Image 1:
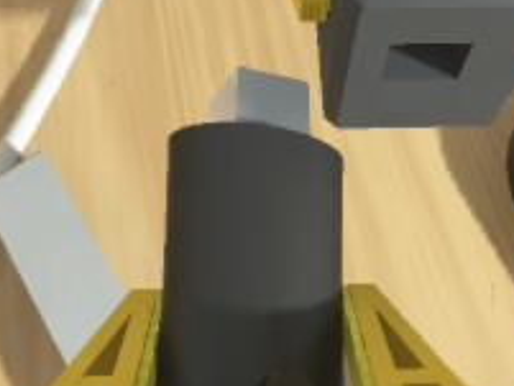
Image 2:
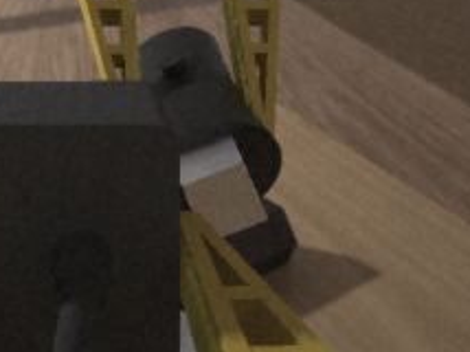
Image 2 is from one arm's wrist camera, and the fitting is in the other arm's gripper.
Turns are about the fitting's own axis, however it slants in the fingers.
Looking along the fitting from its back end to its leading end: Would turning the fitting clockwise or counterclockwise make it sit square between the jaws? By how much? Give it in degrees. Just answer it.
counterclockwise, 24 degrees
